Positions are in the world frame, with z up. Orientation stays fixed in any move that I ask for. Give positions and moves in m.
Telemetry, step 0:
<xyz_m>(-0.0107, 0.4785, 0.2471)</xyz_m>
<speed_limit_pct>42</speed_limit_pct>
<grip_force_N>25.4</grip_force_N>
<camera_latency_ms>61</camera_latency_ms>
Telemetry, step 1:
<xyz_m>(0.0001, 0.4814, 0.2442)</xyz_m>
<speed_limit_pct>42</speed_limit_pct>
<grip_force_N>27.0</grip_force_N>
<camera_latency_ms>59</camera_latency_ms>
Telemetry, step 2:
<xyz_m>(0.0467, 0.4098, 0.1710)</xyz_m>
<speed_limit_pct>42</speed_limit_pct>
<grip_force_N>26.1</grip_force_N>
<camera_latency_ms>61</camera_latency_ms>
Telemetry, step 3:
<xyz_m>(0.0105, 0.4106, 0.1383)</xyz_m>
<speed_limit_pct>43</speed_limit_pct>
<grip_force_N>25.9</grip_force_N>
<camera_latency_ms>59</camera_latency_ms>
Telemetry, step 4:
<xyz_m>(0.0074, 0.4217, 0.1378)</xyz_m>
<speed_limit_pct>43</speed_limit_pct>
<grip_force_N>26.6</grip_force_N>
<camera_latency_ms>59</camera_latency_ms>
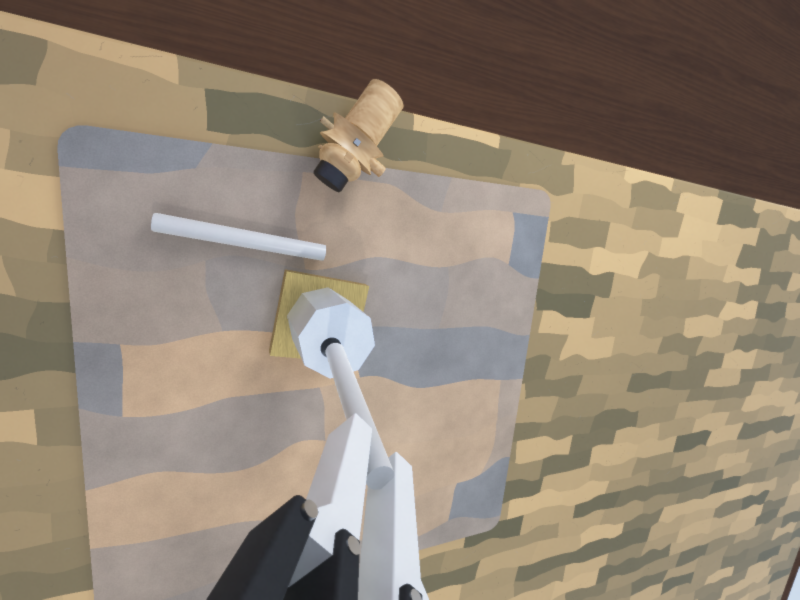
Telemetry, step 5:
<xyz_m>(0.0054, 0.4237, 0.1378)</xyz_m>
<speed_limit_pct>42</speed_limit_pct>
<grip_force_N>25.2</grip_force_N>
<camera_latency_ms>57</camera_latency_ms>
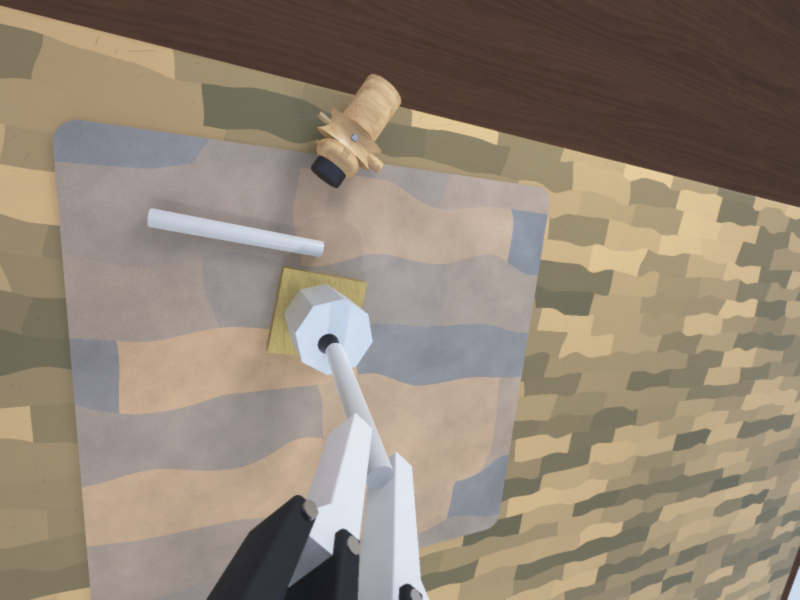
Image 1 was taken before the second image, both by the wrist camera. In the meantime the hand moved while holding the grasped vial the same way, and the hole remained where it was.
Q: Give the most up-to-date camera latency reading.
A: 57 ms
